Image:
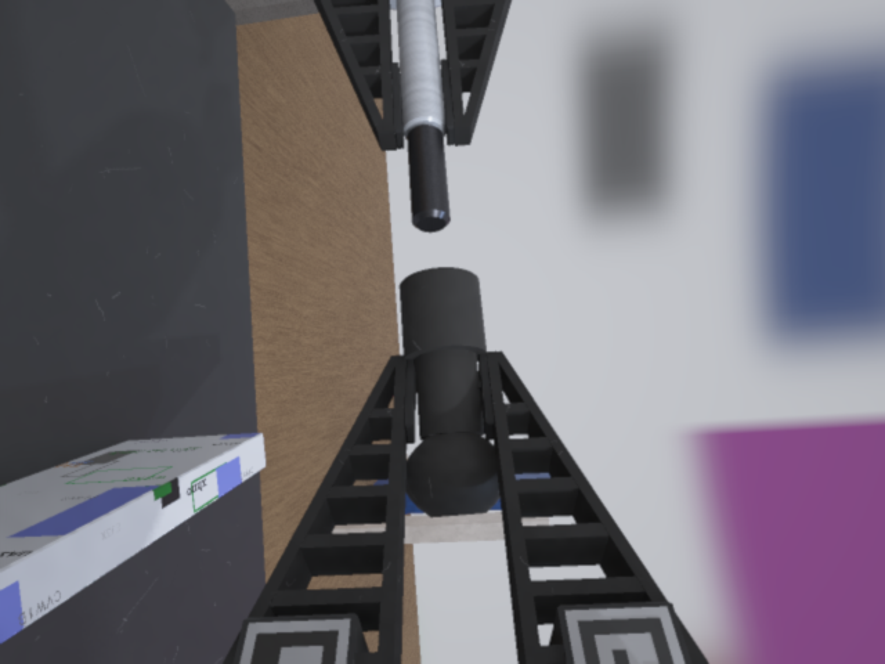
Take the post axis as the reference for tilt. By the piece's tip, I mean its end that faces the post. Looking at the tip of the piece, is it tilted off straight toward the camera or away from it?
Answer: Toward

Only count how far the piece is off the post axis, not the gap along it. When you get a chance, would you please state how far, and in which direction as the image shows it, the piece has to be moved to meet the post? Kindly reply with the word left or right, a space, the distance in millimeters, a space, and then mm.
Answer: left 0.8 mm

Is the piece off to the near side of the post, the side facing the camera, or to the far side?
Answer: far

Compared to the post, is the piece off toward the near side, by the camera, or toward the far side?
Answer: Toward the far side, 17.8 mm.
